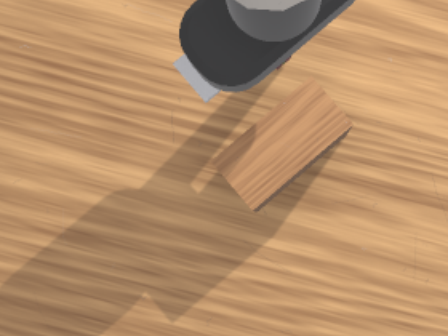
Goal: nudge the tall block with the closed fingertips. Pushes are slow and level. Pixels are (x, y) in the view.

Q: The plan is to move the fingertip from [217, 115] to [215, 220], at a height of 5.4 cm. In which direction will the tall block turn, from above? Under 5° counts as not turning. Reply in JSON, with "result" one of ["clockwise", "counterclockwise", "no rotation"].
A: {"result": "counterclockwise"}
